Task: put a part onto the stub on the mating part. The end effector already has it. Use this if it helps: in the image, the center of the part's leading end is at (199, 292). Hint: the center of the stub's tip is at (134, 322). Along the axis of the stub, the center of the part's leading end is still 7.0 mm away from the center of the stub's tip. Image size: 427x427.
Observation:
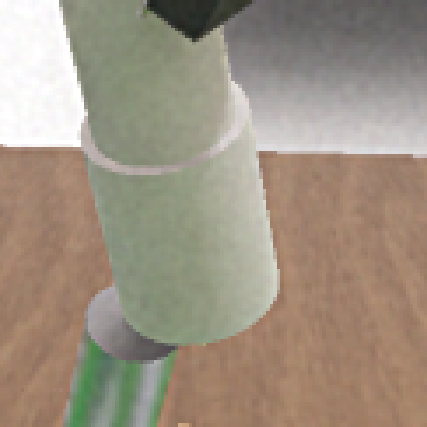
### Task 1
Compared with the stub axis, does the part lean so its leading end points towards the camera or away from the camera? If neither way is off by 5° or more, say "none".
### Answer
towards

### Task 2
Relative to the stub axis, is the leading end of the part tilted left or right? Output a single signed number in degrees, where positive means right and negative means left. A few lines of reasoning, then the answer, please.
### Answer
Leading end at (199, 292)
30 mm back along its center line: (154, 80)
If it were straight, that would be at (251, 111)
The difference has a component of 102.0 px left
At about 9.72 px/mm, that's 102.0 / 9.72 = 10.5 mm
Its rear end leans asin(10.5 / 30) = 20° that way, so its leading end points right
Answer: 20

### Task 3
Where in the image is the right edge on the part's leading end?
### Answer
(278, 291)

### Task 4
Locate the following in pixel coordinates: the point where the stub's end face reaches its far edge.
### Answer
(145, 285)

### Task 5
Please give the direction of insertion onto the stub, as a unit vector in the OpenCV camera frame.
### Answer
[-0.06, 0.57, 0.82]

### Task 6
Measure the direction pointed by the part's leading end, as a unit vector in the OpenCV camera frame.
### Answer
[0.25, 0.70, 0.67]

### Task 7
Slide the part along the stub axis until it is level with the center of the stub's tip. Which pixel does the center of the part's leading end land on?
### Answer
(188, 329)
